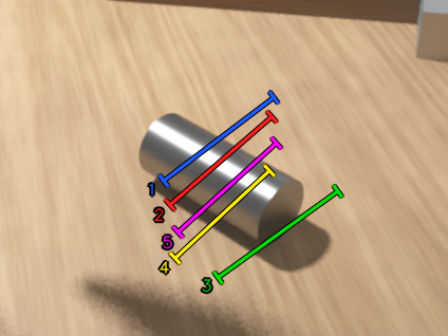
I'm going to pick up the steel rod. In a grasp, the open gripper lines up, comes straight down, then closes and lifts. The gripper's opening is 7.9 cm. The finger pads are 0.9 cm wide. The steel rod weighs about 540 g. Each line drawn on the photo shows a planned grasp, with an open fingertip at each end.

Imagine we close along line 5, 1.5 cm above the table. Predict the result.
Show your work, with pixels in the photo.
Open fingertips: (178, 232) and (276, 143)
Way in: clear.
The fingers overlap it by 1.9 cm from their tips.
Width at the pads: 3.3 cm
Once gripped, the pads press on it about 5° from head-on.
Weight: about 540 g
Center of mass: (219, 176), 0.7 cm horizontally from the middle of where it's gripped
The pads can hold that.
Answer: It's held firmly, and lifts cleanly.
